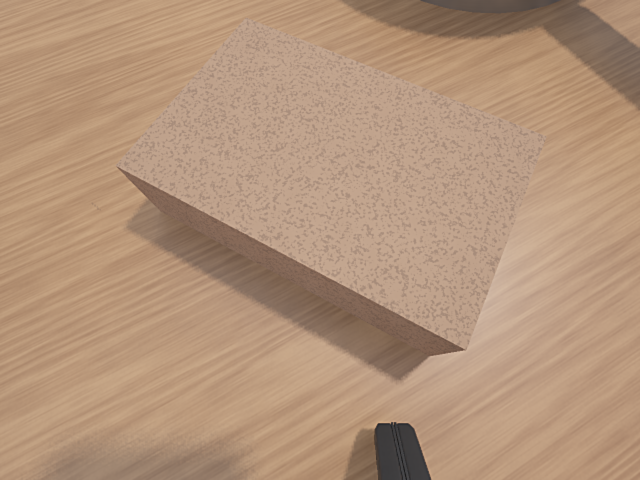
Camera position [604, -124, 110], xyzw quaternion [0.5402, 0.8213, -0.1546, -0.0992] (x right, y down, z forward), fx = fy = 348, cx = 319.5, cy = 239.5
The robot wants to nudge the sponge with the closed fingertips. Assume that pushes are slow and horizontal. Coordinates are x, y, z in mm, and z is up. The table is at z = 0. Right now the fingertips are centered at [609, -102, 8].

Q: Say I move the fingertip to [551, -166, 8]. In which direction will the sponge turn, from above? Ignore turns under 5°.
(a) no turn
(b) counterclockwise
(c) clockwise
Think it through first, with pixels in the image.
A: The push goes from [392, 427] to [269, 167].
In the image, it goes mostly up.
The center of mass is at [332, 177]. Projected to the push's height, it's at [332, 186].
The push's line passes left of the center of mass.
Pushing up, left of the center of mass, turns it clockwise.
Answer: c
